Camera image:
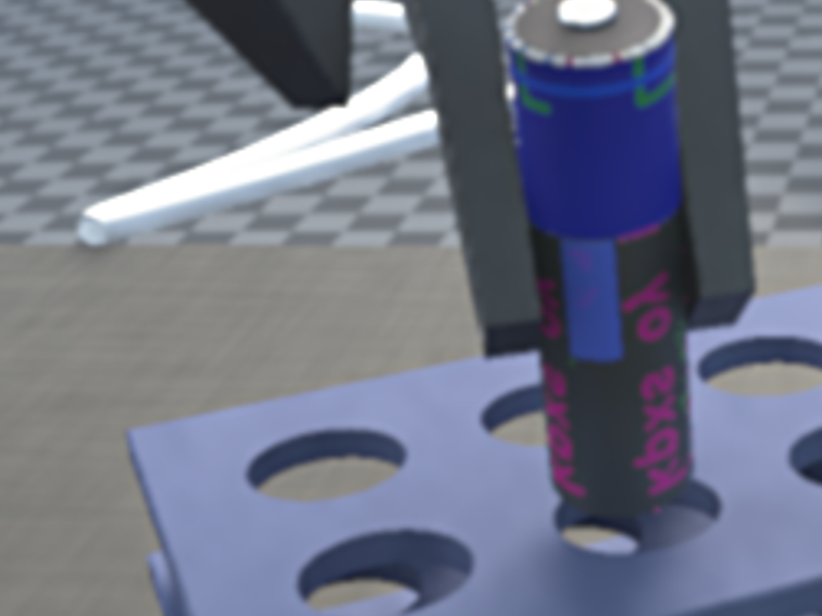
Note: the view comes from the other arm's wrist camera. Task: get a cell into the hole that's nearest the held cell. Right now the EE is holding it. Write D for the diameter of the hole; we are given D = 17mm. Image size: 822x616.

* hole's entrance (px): (637, 510)
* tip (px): (622, 473)
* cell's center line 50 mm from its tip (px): (588, 20)
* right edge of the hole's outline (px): (721, 503)
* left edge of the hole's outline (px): (552, 517)
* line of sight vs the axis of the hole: 62°
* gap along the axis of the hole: 5.0 mm
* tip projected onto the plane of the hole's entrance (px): (625, 517)
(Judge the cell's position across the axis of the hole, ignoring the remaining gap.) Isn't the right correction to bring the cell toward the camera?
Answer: No
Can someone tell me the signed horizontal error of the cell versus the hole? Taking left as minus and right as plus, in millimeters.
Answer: -1.2 mm
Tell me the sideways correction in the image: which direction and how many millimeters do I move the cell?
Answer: Right, 1.2 mm
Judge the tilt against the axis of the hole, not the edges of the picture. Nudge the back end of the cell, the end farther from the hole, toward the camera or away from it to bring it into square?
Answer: Away from it
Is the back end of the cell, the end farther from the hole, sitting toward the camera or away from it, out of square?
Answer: Toward the camera
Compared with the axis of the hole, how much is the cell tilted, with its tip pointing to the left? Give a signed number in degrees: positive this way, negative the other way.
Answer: 0
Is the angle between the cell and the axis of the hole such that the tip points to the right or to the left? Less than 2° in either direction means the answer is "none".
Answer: none
